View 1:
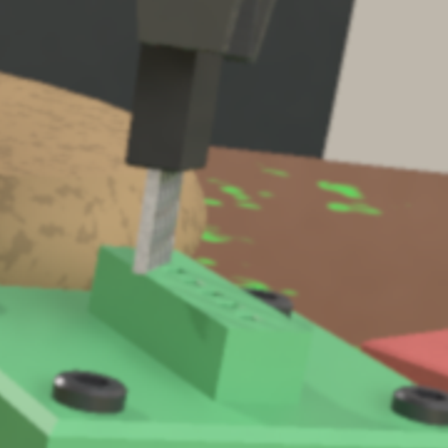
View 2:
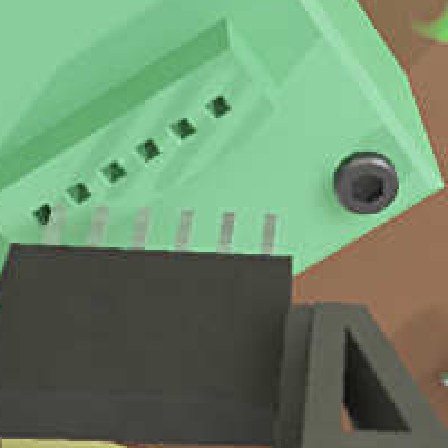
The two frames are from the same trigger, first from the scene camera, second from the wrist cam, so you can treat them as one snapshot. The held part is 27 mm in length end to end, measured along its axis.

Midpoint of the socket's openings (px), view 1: [201, 286]
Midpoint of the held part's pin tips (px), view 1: [152, 267]
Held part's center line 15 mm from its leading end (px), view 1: [178, 89]
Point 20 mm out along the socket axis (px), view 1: [244, 55]
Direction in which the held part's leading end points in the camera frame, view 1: [-0.14, 0.98, 0.12]
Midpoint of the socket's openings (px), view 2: [130, 163]
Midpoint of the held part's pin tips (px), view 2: [166, 213]
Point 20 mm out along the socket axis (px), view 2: [132, 291]
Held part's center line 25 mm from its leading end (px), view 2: [127, 402]
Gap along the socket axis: 1.5 mm
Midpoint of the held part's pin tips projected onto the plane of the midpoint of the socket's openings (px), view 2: [166, 205]
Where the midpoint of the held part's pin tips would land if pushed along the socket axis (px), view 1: [149, 283]
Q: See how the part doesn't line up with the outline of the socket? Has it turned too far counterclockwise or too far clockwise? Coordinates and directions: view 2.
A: clockwise
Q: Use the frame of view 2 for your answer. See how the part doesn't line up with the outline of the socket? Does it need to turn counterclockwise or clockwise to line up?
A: counterclockwise
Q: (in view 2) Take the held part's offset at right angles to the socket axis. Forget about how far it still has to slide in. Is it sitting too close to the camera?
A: No
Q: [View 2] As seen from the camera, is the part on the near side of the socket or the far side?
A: far
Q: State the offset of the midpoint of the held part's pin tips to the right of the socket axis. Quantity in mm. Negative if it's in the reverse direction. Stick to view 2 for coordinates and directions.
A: 2.8
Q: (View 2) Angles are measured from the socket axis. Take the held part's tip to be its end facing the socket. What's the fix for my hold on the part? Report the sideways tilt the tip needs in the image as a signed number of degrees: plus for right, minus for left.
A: -8°
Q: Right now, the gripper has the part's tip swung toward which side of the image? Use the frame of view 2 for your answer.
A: Right
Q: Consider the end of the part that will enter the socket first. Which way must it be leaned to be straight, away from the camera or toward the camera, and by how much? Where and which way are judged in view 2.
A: Away from the camera, 3°
